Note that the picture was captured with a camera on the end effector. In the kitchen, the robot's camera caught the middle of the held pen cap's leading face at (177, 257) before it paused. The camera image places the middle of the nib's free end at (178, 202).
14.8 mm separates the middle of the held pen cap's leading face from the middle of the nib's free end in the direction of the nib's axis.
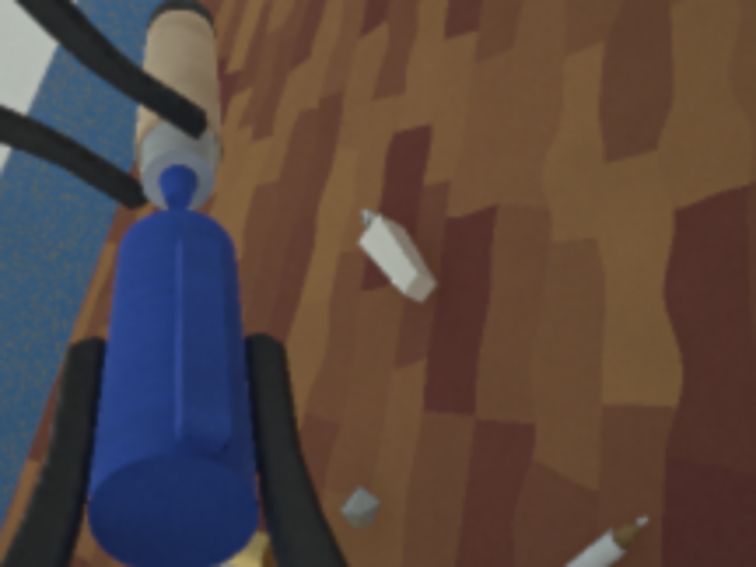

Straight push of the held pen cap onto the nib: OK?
Yes. It's lined up and straight, so guide it straight on.

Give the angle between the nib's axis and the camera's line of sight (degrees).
35

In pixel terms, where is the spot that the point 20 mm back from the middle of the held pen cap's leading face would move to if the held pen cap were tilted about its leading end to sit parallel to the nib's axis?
(175, 352)

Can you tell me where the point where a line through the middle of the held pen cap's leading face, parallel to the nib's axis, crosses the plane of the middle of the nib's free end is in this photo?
(178, 202)

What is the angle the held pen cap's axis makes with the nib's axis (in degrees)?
0
